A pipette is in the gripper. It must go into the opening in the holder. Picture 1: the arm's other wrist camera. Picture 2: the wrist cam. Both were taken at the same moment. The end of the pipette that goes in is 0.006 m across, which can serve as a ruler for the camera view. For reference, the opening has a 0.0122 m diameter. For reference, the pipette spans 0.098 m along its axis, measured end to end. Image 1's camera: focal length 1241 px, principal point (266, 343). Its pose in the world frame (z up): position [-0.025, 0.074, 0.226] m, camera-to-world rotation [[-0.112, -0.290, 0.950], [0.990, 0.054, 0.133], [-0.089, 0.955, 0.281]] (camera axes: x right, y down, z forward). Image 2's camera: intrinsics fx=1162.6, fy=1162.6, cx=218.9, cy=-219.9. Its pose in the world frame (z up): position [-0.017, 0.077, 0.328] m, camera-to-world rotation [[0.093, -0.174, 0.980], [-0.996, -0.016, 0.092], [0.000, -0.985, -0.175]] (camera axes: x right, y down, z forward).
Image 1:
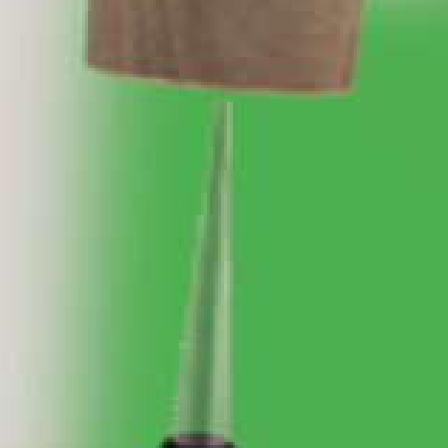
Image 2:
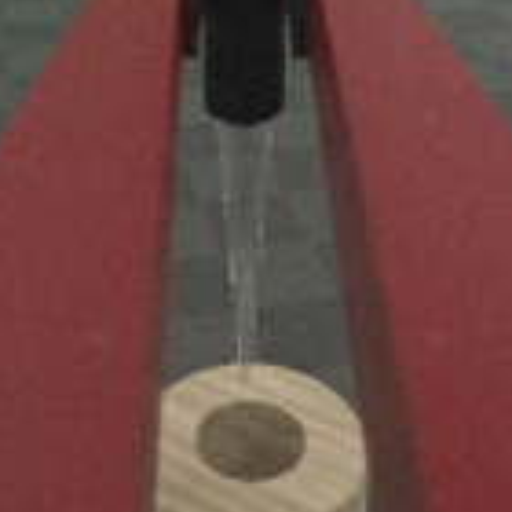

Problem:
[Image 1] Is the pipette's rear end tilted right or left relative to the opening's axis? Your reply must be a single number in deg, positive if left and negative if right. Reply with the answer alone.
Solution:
-1

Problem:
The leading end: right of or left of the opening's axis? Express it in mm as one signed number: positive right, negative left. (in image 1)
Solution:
+0.5

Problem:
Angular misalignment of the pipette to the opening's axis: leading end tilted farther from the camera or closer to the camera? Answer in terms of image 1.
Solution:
Farther

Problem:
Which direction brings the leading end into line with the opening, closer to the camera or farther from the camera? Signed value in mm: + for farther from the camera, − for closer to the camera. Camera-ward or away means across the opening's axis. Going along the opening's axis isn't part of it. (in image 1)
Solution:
-6.6

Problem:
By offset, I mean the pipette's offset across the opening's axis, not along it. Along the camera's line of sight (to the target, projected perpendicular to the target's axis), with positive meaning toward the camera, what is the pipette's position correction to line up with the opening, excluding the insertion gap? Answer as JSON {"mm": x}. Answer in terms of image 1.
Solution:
{"mm": 6.6}

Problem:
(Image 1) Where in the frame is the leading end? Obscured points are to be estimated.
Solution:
(222, 99)

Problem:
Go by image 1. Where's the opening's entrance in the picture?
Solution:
(219, 78)

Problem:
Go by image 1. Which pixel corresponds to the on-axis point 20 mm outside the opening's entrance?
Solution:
(203, 282)

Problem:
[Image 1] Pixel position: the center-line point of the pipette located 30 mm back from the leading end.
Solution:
(202, 390)

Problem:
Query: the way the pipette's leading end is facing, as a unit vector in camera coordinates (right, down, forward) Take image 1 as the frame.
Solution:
[0.08, -0.99, -0.15]

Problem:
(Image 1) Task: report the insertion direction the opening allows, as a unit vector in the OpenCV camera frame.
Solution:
[0.09, -0.96, -0.28]

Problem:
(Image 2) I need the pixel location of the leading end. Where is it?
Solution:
(245, 377)

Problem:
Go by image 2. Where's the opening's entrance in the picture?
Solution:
(250, 439)

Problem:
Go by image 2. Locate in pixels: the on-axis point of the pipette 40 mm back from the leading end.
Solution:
(243, 71)

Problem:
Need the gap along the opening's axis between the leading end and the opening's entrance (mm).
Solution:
2.5 mm

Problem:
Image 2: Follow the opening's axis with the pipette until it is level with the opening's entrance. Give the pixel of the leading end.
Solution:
(245, 397)

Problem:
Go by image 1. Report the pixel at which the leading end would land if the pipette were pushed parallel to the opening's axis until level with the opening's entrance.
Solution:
(224, 73)
